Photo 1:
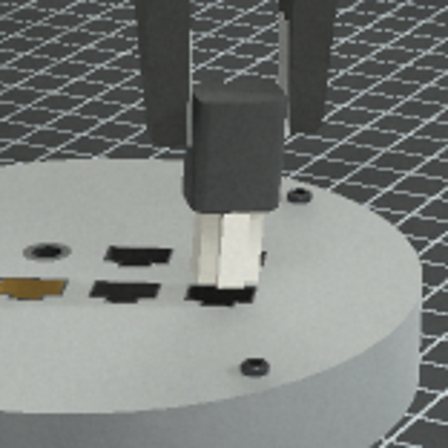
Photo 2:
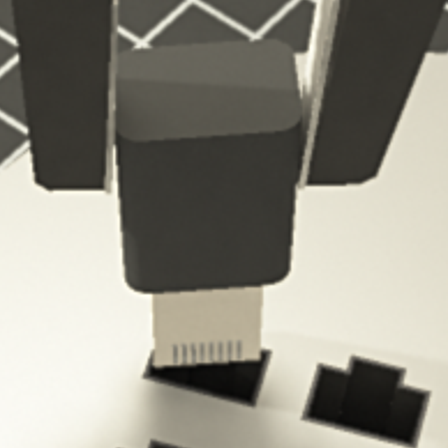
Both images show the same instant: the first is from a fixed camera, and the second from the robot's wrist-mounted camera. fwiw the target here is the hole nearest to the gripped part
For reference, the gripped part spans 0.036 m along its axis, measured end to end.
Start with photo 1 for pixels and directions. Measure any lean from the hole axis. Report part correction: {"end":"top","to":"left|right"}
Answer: {"end":"top","to":"left"}
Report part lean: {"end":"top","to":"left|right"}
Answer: {"end":"top","to":"right"}
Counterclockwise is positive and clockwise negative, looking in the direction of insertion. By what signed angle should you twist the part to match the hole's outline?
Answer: -20°
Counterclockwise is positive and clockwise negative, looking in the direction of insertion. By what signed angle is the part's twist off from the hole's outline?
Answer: +20°
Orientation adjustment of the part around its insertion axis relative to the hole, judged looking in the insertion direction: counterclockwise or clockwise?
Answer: clockwise
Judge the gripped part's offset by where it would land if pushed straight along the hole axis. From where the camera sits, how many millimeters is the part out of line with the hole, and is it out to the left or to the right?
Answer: 0.7 mm, to the right
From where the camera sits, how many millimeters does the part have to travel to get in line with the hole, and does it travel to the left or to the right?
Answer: 0.7 mm, to the left
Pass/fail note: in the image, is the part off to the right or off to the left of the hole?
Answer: Off to the right
